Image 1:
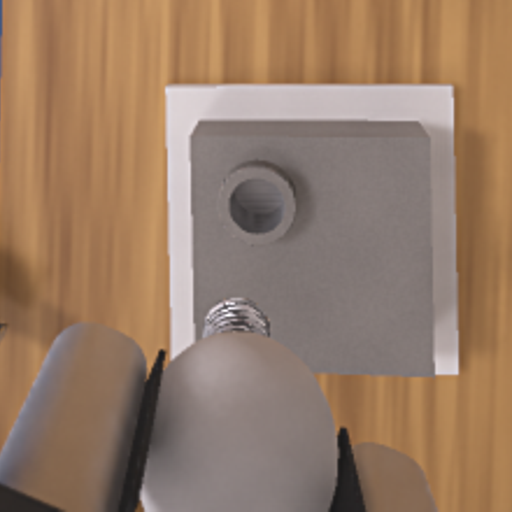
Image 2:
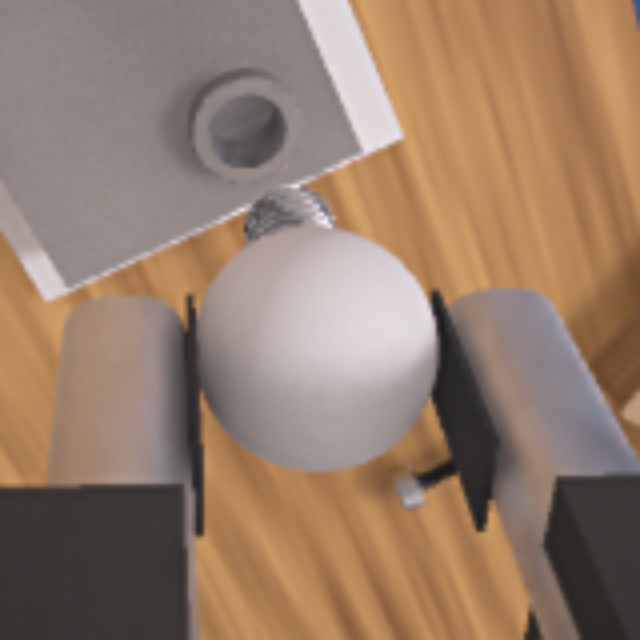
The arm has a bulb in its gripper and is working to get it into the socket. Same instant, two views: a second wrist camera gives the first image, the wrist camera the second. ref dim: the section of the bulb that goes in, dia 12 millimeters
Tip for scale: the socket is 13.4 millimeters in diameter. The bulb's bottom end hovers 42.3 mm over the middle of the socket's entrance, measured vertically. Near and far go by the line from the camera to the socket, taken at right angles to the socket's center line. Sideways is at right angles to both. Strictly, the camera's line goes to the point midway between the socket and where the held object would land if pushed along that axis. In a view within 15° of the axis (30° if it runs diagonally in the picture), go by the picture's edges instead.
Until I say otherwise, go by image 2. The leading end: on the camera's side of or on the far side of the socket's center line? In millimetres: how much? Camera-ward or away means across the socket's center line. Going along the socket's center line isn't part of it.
5 mm to the camera's side
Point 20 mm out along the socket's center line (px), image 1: x=250, y=243
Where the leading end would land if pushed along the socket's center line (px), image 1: x=253, y=228
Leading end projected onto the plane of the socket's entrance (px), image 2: x=239, y=104
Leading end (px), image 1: x=237, y=329
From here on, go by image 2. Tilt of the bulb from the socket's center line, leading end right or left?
Right
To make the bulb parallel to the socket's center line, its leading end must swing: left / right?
Left
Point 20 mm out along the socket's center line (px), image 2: x=268, y=184
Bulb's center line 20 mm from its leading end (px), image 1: x=236, y=408
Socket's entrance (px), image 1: x=256, y=206
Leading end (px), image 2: x=288, y=222
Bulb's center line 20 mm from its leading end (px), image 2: x=306, y=309
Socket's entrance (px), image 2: x=247, y=132
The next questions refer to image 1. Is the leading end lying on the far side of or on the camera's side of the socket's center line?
Far side
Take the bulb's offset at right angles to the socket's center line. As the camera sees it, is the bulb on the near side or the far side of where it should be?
the far side
